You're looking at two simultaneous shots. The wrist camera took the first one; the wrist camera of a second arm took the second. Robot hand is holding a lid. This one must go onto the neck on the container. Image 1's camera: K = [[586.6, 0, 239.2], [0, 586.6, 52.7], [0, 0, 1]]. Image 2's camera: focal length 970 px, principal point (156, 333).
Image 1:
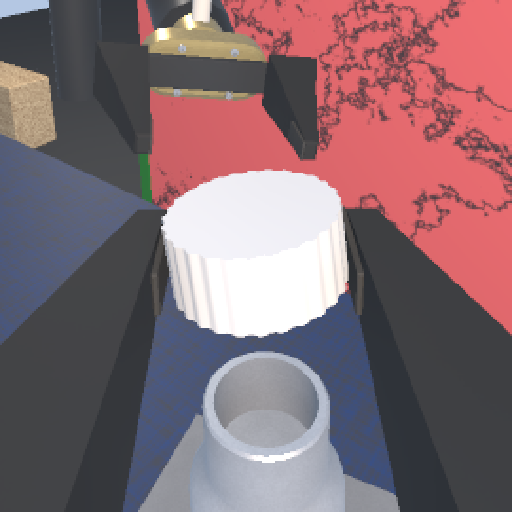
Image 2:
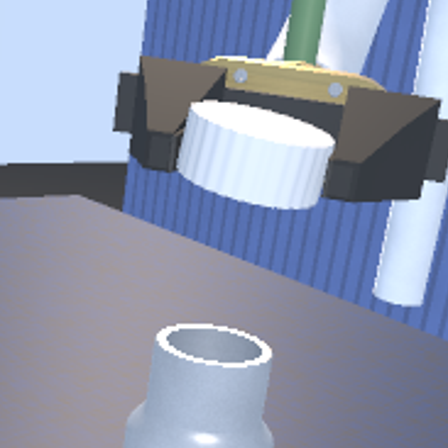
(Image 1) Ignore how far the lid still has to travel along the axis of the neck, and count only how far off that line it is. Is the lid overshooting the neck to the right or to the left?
left
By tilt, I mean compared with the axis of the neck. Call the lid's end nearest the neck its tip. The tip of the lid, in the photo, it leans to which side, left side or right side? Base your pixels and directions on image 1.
right
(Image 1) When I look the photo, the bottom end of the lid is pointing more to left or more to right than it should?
right
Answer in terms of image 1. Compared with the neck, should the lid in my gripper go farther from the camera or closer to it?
It should go farther from the camera.
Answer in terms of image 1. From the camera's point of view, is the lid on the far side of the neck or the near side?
The near side
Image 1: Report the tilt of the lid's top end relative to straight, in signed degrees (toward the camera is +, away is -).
-3.9°
